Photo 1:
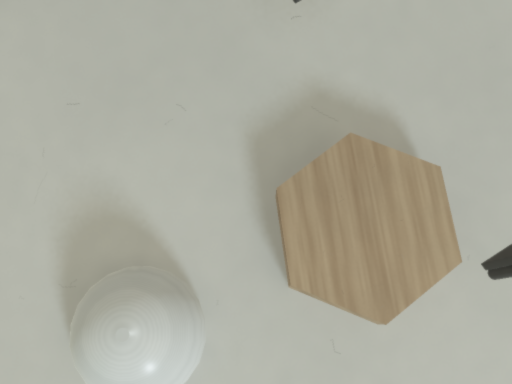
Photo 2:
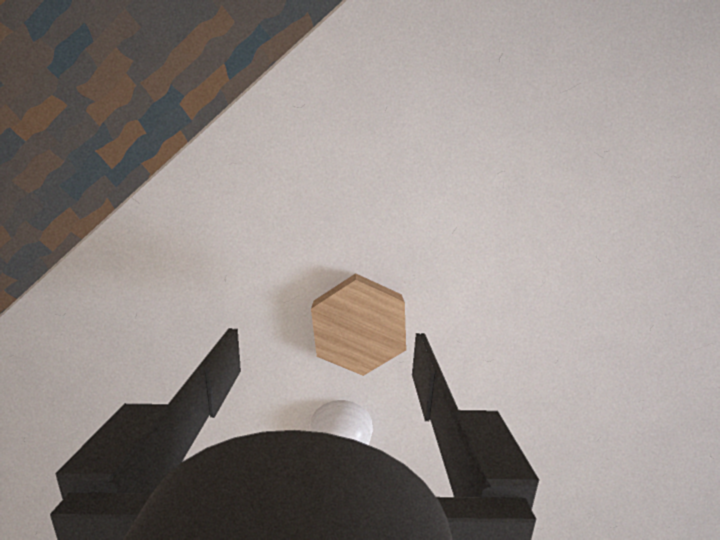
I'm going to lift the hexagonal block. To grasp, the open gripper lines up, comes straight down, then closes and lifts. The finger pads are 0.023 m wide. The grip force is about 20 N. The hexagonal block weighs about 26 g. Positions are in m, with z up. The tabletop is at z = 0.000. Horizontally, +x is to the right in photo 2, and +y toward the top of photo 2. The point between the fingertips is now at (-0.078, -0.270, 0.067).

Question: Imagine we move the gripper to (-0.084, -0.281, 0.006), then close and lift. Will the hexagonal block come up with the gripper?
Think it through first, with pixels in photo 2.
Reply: Open fingertips: (262, 317) and (387, 320)
Their height above the table: 0.006 m
Way in: a finger hits the hexagonal block at (390, 310).
Answer: No.

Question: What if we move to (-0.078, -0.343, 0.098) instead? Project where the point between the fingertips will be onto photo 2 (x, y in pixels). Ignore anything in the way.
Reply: (326, 530)

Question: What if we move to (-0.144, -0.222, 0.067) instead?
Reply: (171, 255)
